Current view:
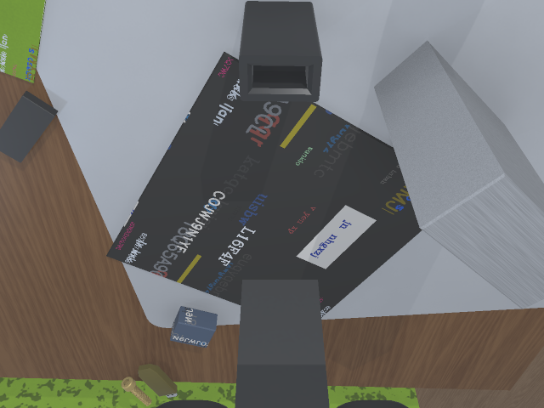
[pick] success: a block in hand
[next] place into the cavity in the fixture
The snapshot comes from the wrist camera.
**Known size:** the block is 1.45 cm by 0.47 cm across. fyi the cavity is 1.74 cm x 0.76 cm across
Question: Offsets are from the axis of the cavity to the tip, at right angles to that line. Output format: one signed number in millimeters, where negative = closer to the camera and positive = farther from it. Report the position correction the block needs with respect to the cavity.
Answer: -4
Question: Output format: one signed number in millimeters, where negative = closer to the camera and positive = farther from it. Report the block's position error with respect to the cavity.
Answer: 4
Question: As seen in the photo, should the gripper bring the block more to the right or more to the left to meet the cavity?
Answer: It should bring it more to the right.
